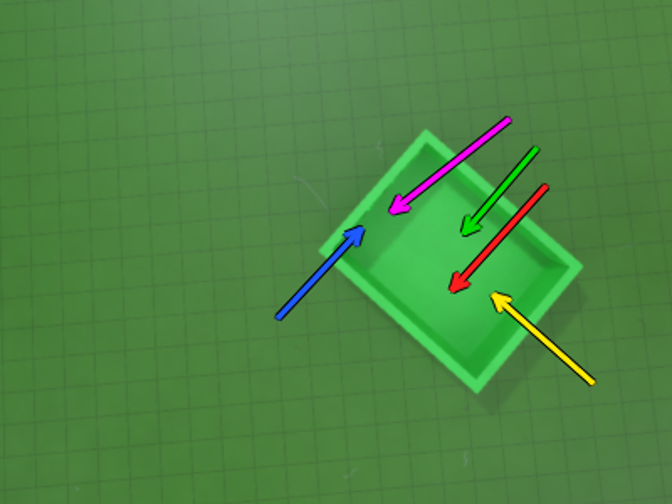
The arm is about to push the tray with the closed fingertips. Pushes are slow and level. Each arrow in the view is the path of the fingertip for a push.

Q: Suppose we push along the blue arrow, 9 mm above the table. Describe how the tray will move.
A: It slides, and turns clockwise by about 25° (seen from above).
